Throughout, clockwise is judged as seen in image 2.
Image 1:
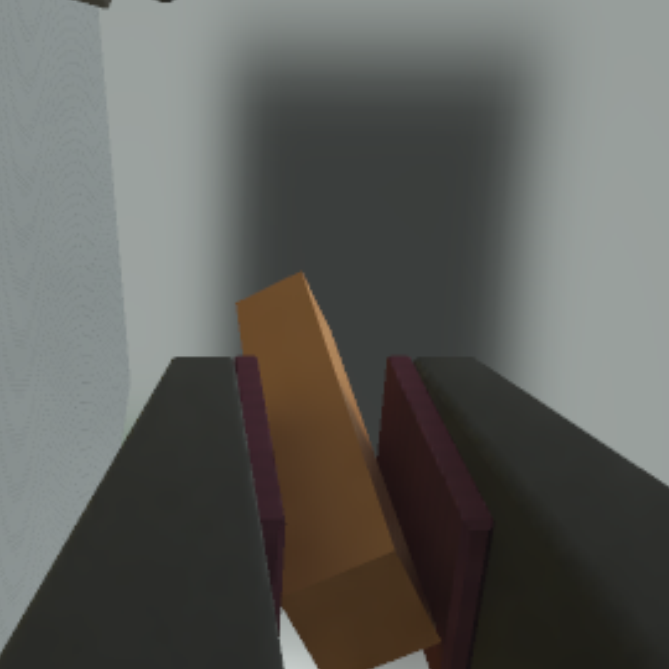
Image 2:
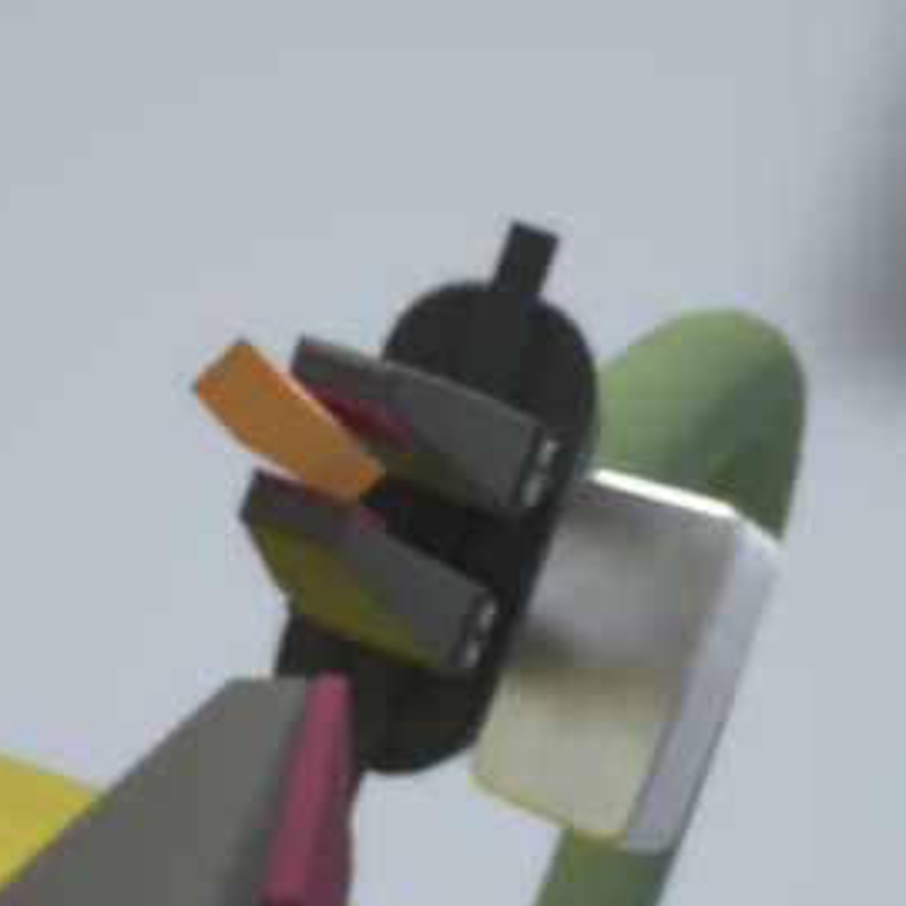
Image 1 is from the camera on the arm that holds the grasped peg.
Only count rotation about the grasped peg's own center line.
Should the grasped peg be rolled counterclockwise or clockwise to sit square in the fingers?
Counterclockwise
